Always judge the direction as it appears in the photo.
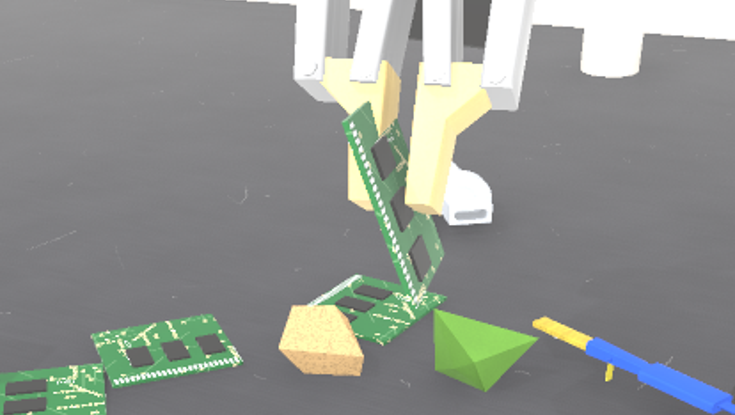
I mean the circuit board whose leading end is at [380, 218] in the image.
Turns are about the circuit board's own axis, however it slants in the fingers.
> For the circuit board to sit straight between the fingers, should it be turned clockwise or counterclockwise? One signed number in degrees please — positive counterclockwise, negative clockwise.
-22
